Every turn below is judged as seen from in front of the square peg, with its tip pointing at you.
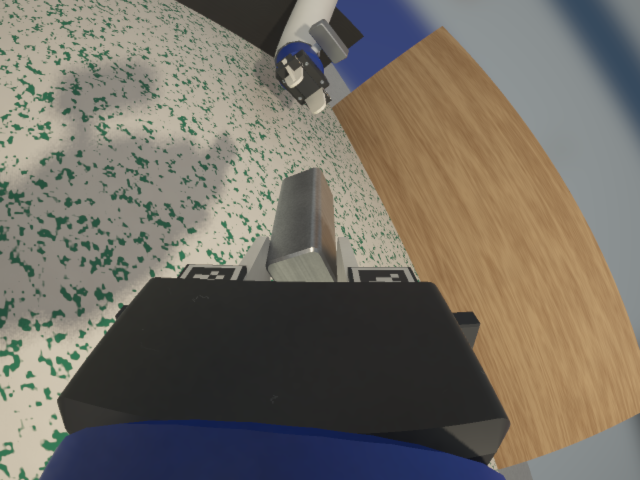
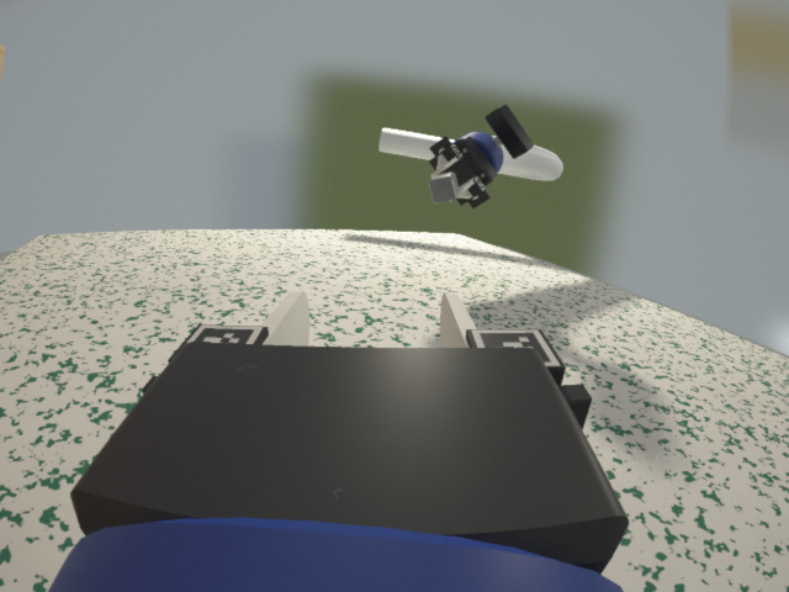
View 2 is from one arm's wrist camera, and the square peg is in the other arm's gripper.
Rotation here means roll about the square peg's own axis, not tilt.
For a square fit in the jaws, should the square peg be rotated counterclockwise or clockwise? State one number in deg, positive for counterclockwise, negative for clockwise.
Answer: 23
